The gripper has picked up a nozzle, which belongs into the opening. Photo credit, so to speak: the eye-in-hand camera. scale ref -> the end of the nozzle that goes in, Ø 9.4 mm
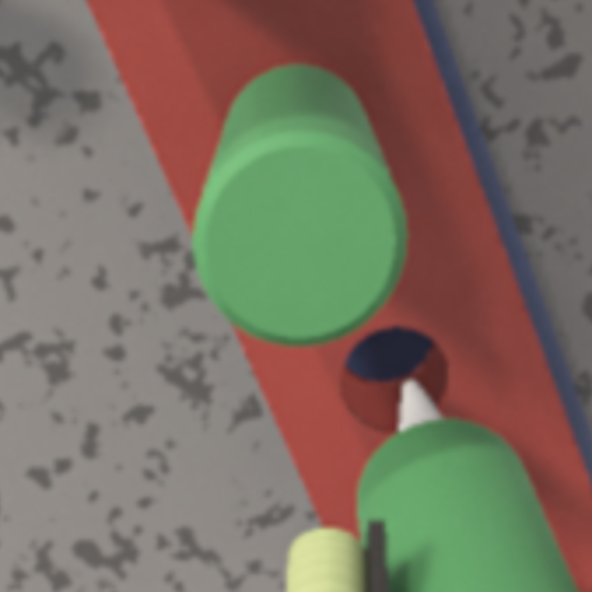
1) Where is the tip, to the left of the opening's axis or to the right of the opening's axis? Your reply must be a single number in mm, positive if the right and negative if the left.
+1.6
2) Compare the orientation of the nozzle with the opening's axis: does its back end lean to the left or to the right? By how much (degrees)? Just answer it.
0 degrees
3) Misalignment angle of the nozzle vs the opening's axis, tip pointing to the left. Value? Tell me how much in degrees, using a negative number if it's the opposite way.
0
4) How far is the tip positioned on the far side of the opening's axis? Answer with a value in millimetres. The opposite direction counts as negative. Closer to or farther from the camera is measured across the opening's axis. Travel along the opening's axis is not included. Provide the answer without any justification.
+0.6
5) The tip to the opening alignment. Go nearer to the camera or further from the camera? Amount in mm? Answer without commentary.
0.6 mm nearer
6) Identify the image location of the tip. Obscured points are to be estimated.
[411, 388]
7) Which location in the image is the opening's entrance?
[395, 380]
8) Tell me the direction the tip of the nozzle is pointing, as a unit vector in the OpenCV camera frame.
[0.05, -0.41, 0.91]
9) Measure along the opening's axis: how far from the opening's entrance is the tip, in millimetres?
2.9 mm
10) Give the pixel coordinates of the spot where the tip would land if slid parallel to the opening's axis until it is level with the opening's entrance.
[409, 381]
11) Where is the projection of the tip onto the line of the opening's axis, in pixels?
[396, 387]
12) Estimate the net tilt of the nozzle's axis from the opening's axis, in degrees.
0
